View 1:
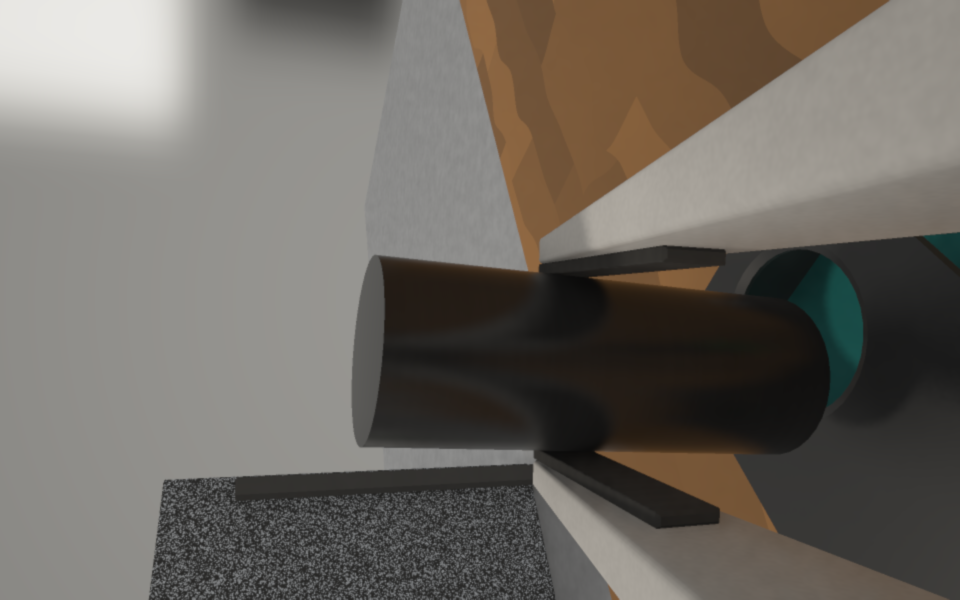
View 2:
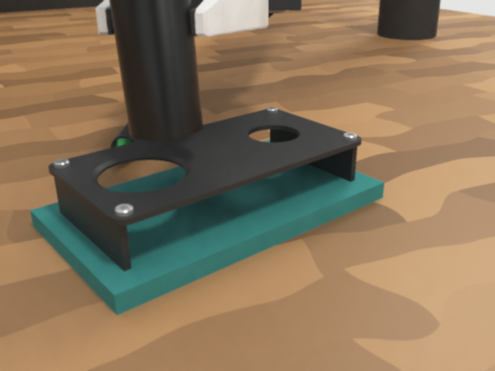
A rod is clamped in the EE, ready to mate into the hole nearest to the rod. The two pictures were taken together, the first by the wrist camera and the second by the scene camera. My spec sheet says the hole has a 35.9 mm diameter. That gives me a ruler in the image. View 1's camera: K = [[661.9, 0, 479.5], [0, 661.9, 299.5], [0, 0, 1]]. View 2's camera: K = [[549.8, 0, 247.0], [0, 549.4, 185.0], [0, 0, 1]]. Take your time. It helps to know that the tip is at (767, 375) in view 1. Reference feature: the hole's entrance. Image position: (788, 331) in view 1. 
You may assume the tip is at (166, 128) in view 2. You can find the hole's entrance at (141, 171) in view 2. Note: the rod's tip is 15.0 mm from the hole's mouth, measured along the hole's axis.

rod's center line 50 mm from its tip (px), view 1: (529, 360)
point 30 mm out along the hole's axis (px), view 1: (669, 328)
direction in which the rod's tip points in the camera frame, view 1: [0.95, 0.09, 0.31]
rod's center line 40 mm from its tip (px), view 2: (154, 29)
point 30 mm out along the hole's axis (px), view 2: (134, 99)
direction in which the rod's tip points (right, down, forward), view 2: [0.06, 0.91, 0.41]
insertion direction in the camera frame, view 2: [0.01, 0.91, 0.42]
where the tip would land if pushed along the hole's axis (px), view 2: (169, 162)
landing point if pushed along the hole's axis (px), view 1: (828, 375)
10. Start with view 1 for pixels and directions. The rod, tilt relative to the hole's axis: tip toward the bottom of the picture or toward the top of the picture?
down
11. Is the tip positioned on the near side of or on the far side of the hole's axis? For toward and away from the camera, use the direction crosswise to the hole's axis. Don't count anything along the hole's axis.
near side
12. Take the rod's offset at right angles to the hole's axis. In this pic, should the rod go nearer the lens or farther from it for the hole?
Farther
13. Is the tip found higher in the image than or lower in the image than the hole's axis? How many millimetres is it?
lower, 9 mm
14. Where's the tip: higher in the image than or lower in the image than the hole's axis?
lower
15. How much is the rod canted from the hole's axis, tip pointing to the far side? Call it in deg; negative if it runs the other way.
+0.6
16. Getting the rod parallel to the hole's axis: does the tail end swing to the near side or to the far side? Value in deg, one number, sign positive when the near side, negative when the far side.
-0.6
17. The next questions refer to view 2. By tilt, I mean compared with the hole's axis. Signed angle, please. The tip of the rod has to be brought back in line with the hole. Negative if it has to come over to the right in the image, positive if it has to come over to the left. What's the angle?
2.8°
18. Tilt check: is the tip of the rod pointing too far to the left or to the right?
right
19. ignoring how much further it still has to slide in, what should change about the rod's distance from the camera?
make it closer
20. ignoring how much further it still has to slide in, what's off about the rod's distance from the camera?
it's too far
